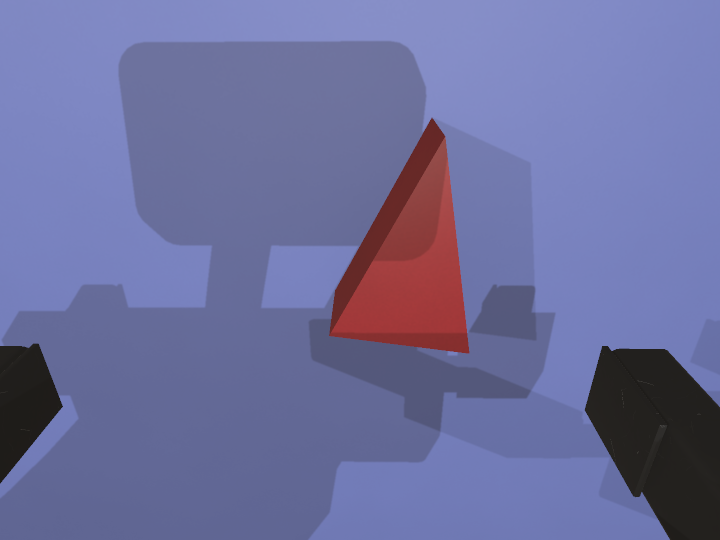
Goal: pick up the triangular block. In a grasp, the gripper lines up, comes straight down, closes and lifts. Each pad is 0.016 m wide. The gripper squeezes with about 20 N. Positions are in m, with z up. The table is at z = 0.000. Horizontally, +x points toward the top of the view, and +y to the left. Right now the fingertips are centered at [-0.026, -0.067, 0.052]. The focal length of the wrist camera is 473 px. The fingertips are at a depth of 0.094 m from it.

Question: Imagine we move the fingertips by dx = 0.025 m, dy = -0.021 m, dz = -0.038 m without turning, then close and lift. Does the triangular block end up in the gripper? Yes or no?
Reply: Yes

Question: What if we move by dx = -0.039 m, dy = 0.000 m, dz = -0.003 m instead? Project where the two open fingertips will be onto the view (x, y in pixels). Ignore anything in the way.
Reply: [106, 492] and [551, 496]

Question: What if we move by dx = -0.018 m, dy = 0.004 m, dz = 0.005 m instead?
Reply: [40, 458] and [562, 463]

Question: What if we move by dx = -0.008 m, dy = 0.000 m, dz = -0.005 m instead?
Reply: [77, 388] and [573, 391]

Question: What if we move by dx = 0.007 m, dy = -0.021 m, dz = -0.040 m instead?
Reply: [211, 259] and [616, 259]
